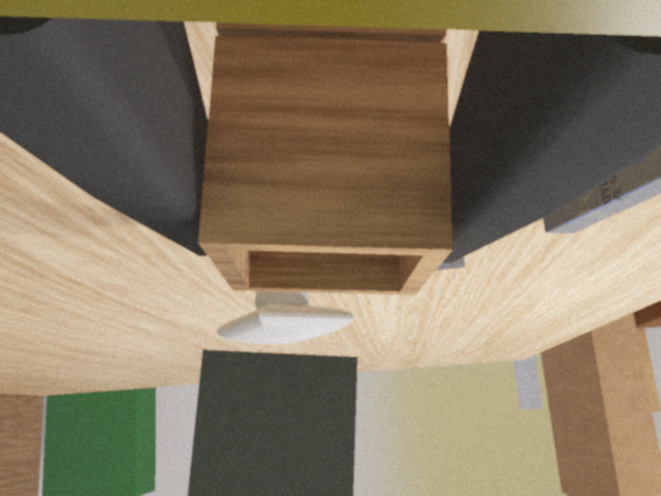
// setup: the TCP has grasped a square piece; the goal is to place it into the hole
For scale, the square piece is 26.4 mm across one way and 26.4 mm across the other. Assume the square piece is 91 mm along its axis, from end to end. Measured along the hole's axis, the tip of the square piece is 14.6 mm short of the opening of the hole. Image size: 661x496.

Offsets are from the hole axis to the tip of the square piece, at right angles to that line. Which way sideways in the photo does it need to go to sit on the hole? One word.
right
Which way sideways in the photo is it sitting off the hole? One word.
left
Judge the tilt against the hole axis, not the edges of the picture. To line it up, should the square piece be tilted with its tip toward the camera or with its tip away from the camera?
Tilt it 3° with its tip toward the camera.
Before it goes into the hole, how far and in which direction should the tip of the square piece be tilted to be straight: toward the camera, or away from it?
3° toward the camera
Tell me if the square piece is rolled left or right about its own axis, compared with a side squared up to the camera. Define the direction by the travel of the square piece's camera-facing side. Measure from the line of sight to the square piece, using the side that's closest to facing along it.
left
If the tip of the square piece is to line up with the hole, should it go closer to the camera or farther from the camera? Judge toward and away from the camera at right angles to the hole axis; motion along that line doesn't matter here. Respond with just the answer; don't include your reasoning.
closer
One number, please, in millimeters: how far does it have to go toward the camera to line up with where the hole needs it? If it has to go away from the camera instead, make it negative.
+13.4 mm
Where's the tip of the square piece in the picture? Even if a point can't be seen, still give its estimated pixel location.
(284, 362)
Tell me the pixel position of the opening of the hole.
(324, 273)
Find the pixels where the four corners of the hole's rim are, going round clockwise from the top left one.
(226, 249), (423, 255), (399, 291), (248, 287)
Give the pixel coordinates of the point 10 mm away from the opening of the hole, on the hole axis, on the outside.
(323, 330)
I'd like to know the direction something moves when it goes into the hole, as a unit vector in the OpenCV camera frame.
[0.02, -0.97, 0.25]
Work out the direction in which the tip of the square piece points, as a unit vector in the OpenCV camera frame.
[0.04, -0.95, 0.30]
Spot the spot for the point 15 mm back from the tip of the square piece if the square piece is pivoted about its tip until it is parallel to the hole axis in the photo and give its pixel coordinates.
(280, 445)
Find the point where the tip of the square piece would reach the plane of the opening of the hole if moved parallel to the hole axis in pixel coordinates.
(287, 286)
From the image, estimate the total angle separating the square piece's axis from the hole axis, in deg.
3
